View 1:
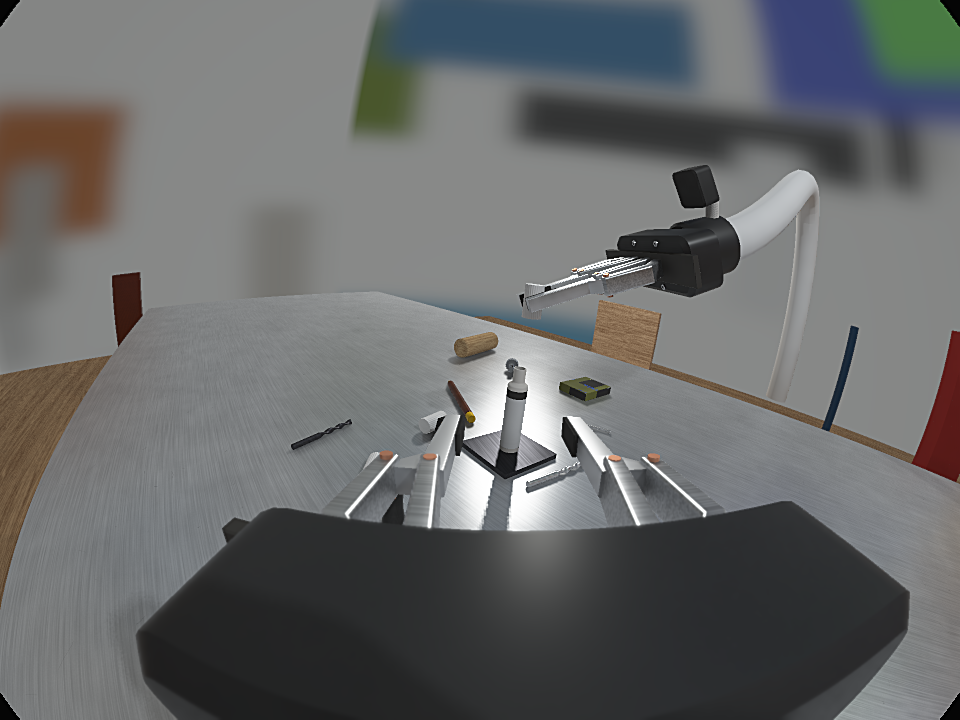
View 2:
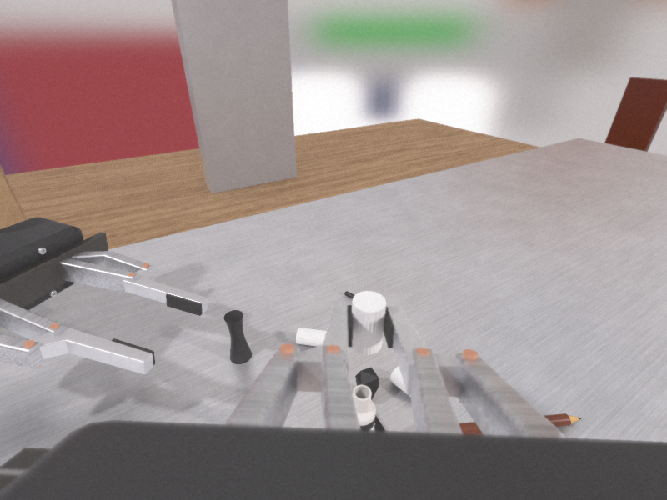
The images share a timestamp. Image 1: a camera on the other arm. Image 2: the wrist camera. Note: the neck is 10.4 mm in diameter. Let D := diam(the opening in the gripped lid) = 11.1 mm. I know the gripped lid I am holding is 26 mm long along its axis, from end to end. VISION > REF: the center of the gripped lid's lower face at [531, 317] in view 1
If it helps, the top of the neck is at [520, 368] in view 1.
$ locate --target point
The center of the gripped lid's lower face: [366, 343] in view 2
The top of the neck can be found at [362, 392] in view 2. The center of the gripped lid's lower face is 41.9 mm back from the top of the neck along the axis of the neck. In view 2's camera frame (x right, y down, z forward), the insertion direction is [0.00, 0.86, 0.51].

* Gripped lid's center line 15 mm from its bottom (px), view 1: [533, 298]
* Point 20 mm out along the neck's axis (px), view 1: [523, 344]
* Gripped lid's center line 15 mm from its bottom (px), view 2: [367, 319]
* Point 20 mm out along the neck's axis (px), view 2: [363, 367]
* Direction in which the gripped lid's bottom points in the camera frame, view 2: [0.00, 0.86, 0.51]
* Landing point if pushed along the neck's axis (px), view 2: [362, 397]
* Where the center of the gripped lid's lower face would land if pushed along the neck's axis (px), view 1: [524, 368]
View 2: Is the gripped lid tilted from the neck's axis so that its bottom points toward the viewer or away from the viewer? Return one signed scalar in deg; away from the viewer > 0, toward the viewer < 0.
0.0
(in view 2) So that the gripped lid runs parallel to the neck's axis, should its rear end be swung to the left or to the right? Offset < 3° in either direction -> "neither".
neither
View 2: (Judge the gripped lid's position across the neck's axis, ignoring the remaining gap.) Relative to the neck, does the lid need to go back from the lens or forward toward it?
Back from the lens, 4 mm.
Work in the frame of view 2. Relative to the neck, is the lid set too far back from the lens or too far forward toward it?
Too far forward toward the lens, 4 mm.
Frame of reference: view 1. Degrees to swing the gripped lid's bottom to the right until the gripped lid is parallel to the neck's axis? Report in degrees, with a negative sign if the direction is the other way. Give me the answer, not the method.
0.0
